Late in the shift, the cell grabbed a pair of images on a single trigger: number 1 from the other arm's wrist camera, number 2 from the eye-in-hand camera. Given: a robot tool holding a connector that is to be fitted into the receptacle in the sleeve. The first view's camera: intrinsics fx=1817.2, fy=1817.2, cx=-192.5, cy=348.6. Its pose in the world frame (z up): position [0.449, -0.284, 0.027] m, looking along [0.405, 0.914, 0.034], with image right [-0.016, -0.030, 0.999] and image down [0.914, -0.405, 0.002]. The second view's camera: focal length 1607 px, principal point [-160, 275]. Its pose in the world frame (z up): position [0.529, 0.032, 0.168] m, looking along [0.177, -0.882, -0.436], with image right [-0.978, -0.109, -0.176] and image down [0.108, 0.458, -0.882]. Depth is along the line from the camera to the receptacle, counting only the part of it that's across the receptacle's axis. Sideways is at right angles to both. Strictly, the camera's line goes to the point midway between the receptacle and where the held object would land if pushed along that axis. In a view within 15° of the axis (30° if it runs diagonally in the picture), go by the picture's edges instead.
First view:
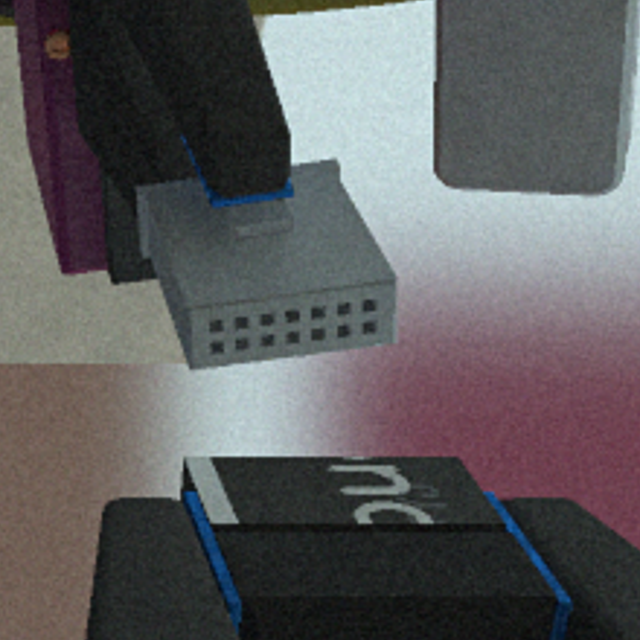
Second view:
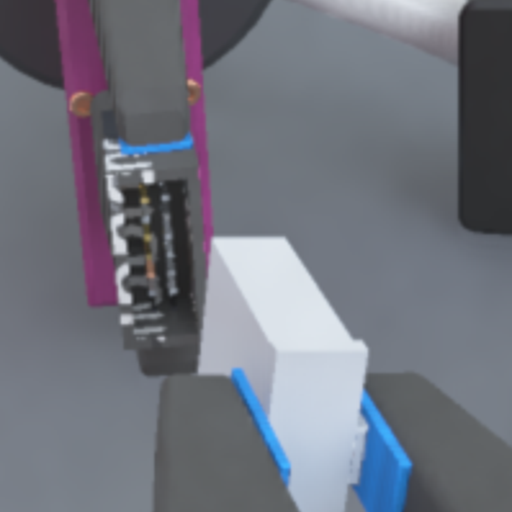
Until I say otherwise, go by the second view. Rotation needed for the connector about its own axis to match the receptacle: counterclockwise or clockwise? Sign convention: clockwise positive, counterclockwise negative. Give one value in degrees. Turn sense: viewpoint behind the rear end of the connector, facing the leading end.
-8.9

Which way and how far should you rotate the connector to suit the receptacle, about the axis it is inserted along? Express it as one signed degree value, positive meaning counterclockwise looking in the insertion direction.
+8.9°

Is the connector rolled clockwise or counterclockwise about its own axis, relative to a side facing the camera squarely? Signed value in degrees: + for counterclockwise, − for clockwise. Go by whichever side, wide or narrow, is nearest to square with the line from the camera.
-29.8

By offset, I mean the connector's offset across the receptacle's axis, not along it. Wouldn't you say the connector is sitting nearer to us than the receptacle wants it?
Yes

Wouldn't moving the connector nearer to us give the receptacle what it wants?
No

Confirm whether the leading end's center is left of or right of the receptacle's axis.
right

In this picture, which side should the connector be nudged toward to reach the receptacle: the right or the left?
It should be nudged toward the left.

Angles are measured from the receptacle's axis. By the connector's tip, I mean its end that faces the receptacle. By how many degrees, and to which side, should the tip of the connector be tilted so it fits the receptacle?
7.3° to the right

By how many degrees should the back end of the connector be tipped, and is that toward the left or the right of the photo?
7.3°, toward the left.

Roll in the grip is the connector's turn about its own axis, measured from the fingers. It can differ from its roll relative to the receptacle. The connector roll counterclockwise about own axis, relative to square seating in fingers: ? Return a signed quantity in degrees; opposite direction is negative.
0.0
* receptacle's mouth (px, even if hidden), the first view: [314, 511]
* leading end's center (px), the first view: [293, 326]
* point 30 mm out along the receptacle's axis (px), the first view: [239, 369]
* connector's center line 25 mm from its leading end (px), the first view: [240, 211]
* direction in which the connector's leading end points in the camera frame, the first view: [0.01, 0.52, -0.85]
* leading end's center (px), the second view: [237, 326]
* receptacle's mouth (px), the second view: [160, 260]
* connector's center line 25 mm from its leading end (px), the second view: [302, 448]
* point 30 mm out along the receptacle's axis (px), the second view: [178, 382]
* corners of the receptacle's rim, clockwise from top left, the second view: [120, 185], [187, 178], [199, 333], [134, 339]
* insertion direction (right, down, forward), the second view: [0.11, -0.43, 0.89]
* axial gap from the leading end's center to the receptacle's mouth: 25 mm
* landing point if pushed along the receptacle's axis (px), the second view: [214, 228]
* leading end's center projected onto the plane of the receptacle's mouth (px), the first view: [365, 443]

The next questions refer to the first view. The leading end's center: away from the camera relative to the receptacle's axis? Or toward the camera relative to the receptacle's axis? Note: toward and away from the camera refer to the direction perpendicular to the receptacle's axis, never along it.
toward

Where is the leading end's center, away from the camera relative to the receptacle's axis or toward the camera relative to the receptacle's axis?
toward
